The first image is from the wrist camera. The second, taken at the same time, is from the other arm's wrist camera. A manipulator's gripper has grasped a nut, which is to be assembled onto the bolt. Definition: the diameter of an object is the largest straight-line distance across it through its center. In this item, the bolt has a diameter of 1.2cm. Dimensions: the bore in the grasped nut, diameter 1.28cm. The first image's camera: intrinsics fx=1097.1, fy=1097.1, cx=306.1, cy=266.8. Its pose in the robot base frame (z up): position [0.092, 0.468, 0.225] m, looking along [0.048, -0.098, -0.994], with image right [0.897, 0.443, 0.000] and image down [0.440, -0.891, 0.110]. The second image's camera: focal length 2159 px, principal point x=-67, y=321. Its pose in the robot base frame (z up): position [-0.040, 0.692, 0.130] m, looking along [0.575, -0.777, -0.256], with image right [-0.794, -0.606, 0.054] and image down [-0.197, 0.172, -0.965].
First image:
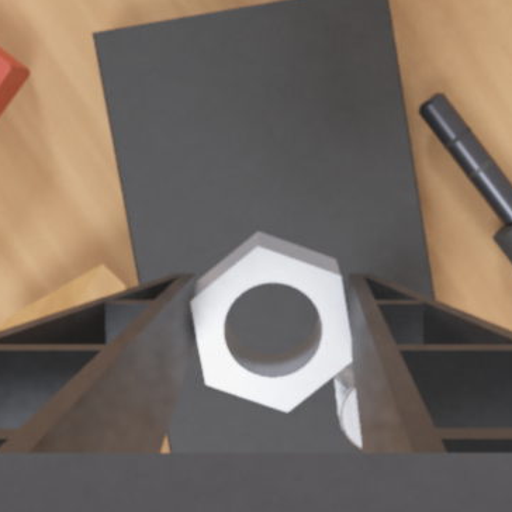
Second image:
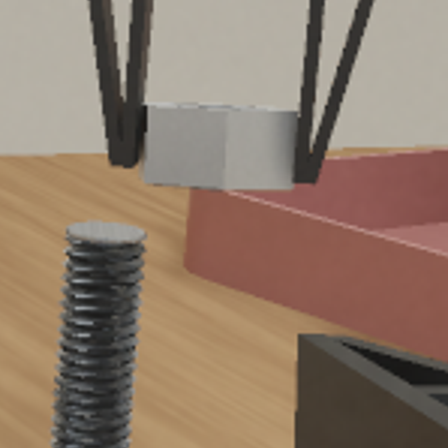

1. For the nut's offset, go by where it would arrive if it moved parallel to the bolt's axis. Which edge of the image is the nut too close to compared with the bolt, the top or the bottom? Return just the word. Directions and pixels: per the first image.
top
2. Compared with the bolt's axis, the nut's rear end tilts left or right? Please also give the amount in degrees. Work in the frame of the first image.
Right, 2°
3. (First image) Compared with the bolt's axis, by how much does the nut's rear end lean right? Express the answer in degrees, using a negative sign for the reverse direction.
2
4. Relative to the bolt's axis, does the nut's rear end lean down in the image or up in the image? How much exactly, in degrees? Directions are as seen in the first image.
Down, 7°
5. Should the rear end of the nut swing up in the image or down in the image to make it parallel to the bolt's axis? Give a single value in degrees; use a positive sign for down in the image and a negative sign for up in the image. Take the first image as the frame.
-7
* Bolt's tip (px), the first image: x=379, y=415
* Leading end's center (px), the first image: x=272, y=309
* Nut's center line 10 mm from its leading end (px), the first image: x=272, y=330
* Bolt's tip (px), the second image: x=106, y=229
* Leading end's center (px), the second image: x=213, y=184
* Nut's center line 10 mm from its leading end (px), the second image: x=218, y=108
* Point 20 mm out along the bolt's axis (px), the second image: x=116, y=89
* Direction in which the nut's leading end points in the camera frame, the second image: [-0.04, 0.99, 0.14]
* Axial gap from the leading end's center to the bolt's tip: 11 mm
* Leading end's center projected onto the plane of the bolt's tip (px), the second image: x=206, y=267
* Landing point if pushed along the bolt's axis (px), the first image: x=274, y=298
